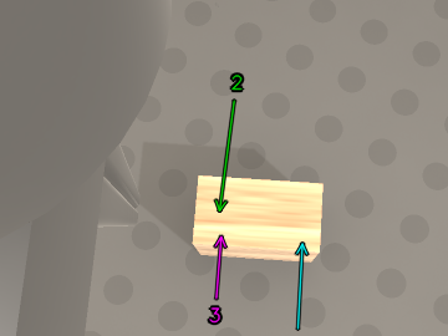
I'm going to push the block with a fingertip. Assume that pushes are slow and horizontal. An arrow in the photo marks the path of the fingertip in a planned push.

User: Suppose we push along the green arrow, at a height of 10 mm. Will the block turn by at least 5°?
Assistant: Yes.
